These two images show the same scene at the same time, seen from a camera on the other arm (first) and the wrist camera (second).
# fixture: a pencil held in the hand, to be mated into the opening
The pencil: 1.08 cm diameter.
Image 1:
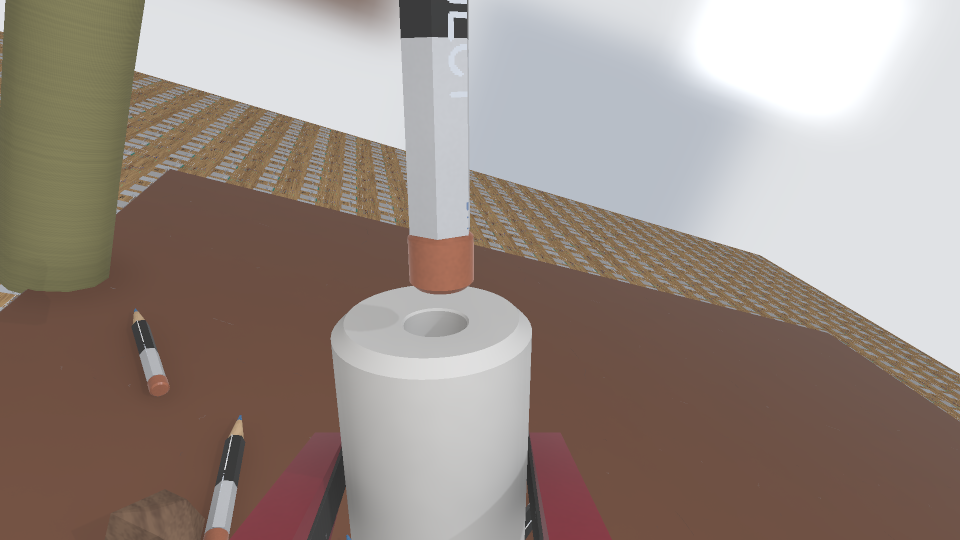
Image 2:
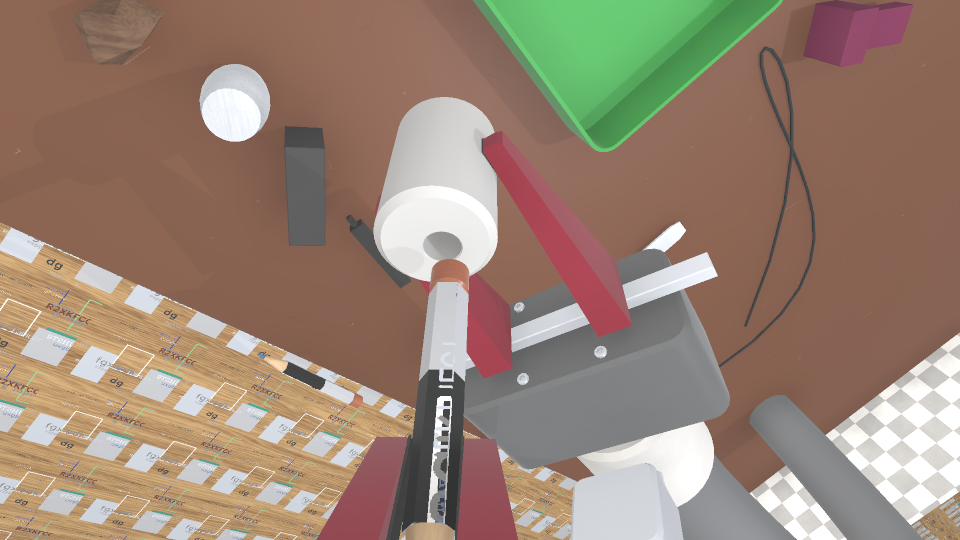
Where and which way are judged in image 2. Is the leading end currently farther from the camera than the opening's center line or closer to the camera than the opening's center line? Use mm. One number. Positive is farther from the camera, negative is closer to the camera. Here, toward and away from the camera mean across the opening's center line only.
1.3

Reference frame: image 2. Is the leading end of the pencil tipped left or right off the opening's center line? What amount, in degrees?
0 deg

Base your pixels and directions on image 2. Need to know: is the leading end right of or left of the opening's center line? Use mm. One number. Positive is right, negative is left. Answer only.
3.0

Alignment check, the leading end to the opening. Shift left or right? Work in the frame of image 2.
Left
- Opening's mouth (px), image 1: (435, 321)
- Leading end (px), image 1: (441, 284)
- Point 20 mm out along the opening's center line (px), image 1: (432, 212)
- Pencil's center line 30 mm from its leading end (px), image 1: (437, 98)
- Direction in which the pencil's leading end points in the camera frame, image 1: [0.00, 0.94, 0.34]
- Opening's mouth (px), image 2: (442, 247)
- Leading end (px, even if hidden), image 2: (450, 270)
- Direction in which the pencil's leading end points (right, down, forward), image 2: [0.01, -0.68, 0.74]
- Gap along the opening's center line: 8.2 mm
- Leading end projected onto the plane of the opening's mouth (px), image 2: (452, 251)
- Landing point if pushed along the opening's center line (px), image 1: (443, 328)
